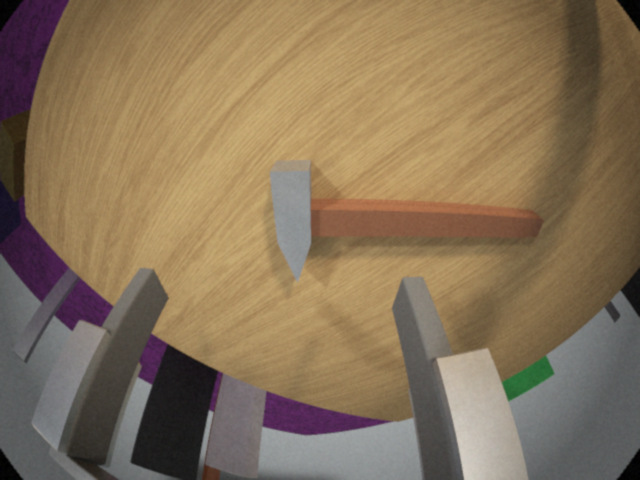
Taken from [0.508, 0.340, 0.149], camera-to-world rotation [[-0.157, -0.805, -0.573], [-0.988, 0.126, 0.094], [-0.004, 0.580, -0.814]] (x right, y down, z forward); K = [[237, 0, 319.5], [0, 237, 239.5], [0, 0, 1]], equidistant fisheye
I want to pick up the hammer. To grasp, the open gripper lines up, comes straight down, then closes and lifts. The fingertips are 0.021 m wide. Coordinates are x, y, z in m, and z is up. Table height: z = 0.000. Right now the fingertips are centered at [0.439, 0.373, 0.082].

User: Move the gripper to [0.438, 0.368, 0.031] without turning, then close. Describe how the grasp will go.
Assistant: The fingers miss it, and close on air.

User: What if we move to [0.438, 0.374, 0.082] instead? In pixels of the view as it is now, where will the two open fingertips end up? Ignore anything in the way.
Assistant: [163, 283] and [393, 292]

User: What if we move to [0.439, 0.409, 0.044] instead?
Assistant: [154, 243] and [315, 247]

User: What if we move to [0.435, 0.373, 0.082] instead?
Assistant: [167, 288] and [394, 297]

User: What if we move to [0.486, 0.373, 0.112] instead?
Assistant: [64, 239] and [438, 246]

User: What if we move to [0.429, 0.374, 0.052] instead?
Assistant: [194, 258] and [381, 262]

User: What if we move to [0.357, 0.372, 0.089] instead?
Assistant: [230, 371] and [389, 375]

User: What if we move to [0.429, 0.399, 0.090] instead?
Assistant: [137, 307] and [340, 327]
